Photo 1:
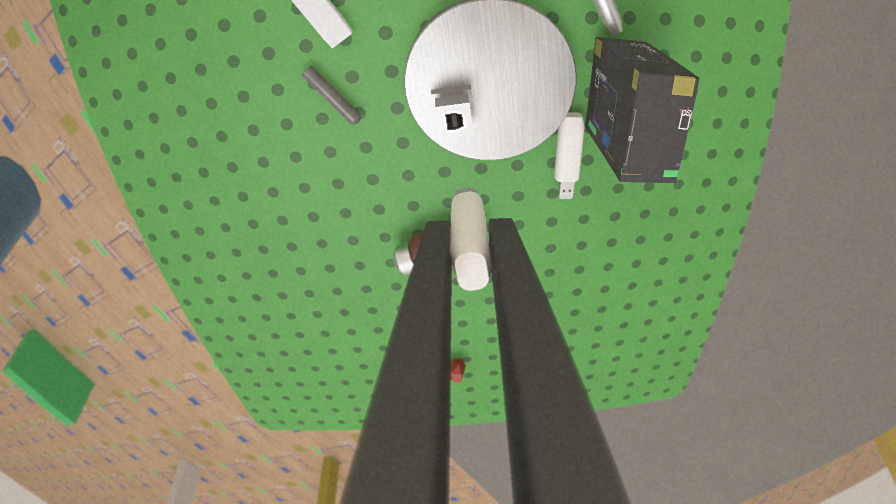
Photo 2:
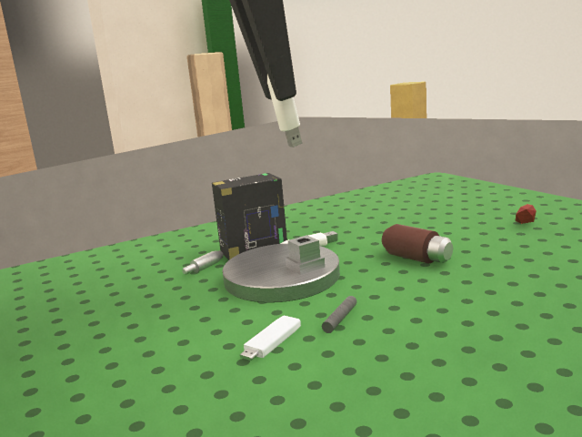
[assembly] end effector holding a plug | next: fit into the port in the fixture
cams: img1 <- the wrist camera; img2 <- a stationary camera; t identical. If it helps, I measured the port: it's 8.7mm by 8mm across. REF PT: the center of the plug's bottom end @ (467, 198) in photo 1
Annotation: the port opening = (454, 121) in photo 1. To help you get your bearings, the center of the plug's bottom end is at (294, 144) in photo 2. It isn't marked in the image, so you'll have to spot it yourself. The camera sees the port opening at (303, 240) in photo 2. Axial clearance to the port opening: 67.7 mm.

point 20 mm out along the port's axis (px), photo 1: (456, 139)
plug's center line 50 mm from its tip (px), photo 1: (471, 269)
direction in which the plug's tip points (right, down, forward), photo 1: [0.02, -0.46, 0.89]
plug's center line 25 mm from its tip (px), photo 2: (285, 109)
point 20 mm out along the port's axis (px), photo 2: (300, 213)
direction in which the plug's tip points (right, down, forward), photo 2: [0.24, 0.90, 0.37]
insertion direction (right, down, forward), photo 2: [0.08, 0.96, 0.27]
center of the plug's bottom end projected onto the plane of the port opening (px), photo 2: (302, 239)
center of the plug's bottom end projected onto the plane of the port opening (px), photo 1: (459, 122)

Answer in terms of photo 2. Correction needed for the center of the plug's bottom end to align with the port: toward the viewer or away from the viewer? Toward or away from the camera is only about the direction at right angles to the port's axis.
toward

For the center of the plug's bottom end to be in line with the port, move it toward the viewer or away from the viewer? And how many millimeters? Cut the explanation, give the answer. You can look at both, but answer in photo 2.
toward, 2.4 mm

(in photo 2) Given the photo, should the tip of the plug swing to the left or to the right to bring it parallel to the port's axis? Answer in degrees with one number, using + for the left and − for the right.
9

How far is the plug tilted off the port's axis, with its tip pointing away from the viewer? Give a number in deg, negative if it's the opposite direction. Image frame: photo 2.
6

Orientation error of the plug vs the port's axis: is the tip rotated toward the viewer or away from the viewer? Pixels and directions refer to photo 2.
away
